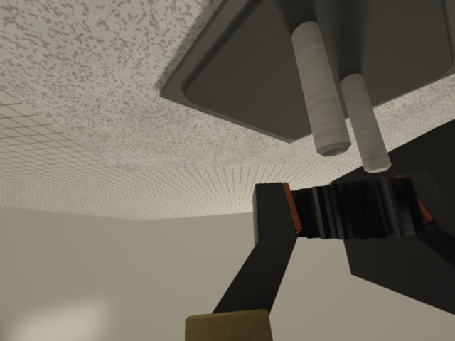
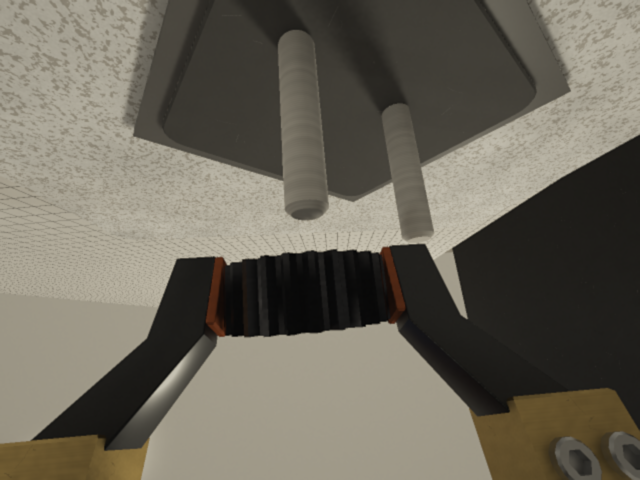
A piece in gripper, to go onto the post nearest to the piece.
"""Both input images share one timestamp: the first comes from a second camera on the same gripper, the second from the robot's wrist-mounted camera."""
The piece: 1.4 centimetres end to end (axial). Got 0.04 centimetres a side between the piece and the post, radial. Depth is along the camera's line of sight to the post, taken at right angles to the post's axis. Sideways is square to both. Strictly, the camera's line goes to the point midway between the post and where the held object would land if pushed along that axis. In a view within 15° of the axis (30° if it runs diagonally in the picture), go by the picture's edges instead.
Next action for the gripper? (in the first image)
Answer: Tilt the piece's rear end 5° toward the viewer, pivoting on its leading end. Move the piece 1.1 mm to the right and 1.1 mm away from the viewer. Then push it straight on.
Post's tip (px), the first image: (334, 152)
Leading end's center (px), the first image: (339, 187)
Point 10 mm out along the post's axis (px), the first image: (341, 179)
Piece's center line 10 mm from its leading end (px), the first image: (345, 218)
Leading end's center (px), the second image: (304, 263)
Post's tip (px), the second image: (307, 214)
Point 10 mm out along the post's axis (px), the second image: (309, 253)
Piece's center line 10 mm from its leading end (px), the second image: (307, 307)
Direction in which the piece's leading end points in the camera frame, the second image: [-0.09, -0.97, 0.21]
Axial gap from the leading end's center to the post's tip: 12.6 mm
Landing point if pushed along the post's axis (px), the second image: (301, 214)
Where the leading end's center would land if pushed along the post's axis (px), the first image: (330, 152)
